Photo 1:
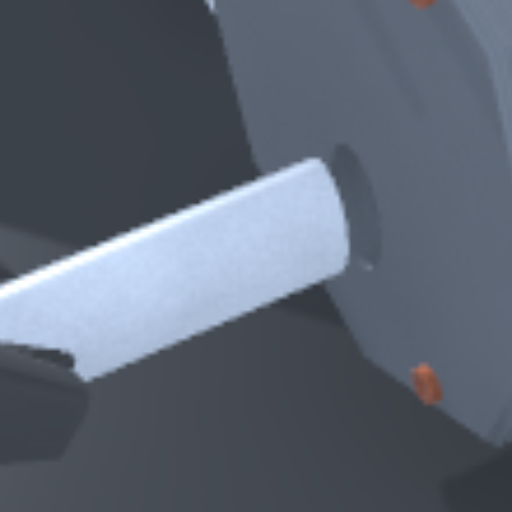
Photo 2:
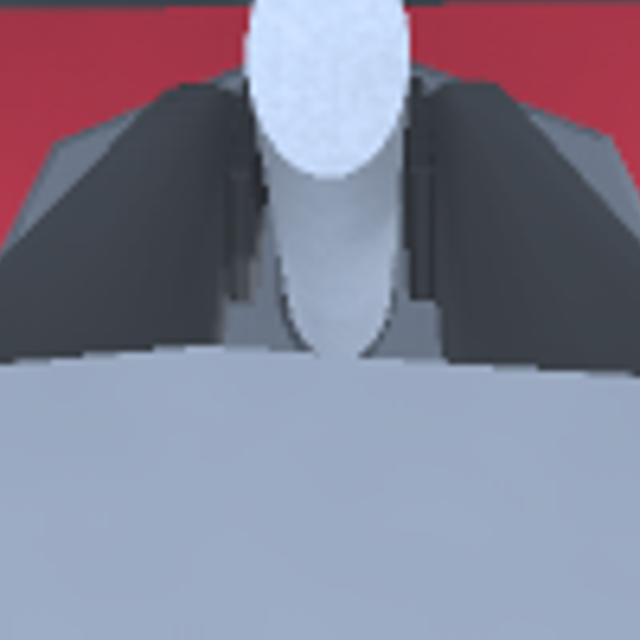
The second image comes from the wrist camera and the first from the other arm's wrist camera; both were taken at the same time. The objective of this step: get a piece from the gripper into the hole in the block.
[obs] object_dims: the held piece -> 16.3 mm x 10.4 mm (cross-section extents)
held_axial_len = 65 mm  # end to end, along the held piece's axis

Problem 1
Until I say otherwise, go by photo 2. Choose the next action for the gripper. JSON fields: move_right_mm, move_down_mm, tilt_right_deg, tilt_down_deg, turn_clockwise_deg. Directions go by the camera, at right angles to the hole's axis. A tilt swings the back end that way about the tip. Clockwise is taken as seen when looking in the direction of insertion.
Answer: {"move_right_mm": -0.3, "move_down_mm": -0.3, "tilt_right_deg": 0, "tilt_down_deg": 0, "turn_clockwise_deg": 0}
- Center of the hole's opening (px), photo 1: (355, 207)
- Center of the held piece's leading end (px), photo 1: (326, 215)
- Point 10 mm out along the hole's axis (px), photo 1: (280, 239)
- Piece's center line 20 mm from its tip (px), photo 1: (172, 280)
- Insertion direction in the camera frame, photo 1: [0.83, -0.37, 0.42]
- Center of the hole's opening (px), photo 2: (336, 279)
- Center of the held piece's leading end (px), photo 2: (339, 274)
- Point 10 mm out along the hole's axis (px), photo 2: (334, 256)
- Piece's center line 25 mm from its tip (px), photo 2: (335, 208)
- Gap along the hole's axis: 4 mm
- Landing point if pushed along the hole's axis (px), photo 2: (339, 283)
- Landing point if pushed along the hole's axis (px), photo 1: (354, 203)
